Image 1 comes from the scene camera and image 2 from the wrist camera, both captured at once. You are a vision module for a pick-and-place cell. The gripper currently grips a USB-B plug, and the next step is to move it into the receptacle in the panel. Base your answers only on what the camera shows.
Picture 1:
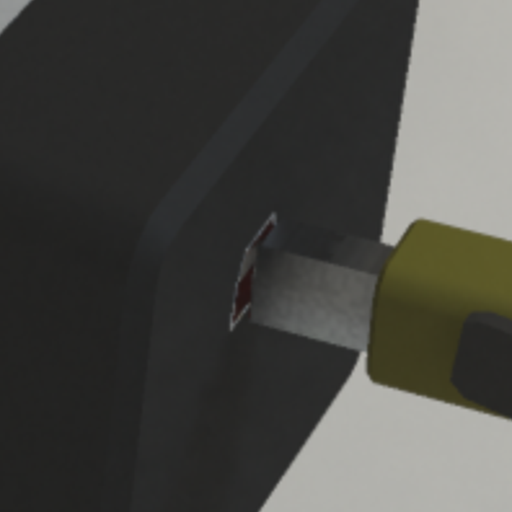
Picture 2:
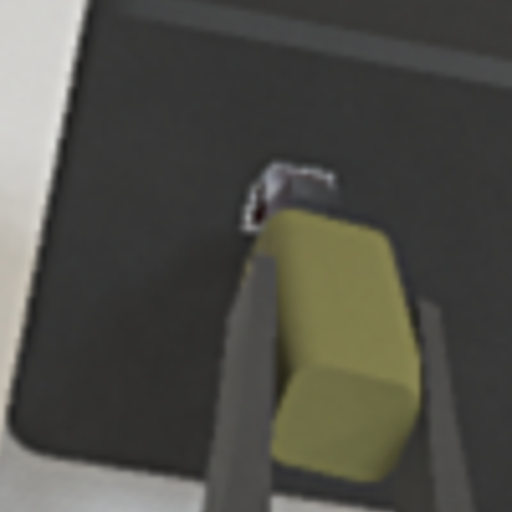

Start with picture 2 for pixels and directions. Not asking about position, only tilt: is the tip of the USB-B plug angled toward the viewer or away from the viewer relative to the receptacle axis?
away
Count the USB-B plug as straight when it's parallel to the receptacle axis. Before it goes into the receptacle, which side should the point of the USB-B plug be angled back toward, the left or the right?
It should be angled back toward the right.
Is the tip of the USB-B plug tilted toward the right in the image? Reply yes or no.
no
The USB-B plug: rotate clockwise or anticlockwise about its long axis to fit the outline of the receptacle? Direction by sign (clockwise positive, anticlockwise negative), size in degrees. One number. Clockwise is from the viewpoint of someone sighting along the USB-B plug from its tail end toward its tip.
-7
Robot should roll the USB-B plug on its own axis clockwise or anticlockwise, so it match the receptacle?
anticlockwise
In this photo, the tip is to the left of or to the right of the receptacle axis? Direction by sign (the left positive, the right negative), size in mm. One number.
-1.1
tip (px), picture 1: (265,265)
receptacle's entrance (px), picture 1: (254,267)
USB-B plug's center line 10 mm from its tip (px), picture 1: (369,292)
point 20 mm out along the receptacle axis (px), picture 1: (459,344)
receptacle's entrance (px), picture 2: (293,202)
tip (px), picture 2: (304,210)
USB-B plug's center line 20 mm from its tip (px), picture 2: (322,310)
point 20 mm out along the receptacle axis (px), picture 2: (295,313)
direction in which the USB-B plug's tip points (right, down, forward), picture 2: [-0.10, -0.36, 0.93]
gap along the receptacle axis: 0.6 mm
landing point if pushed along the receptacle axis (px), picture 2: (304,207)
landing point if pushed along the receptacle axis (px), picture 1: (259,263)
